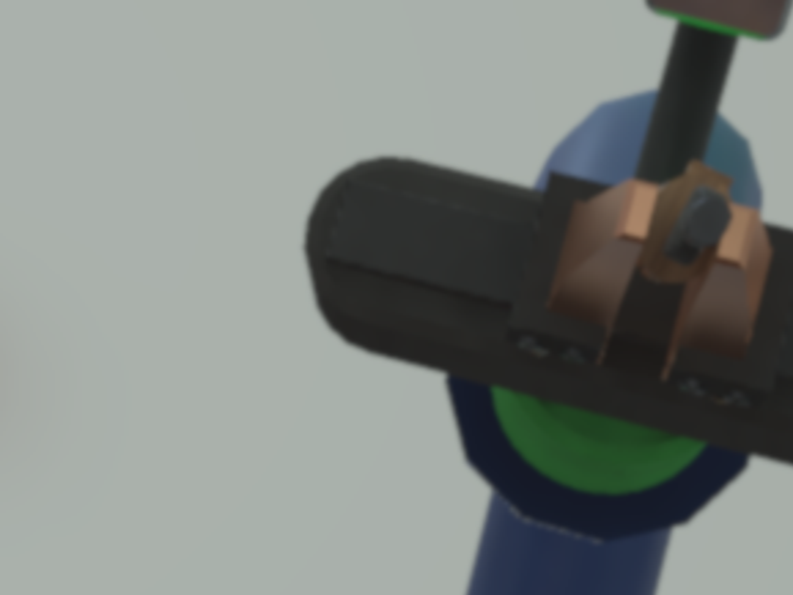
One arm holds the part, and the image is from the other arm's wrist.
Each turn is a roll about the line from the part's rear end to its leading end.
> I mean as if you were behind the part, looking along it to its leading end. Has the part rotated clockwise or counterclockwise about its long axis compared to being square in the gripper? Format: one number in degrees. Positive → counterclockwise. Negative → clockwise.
+12.4
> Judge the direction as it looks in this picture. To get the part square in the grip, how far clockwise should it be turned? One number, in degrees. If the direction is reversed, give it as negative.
-12.4
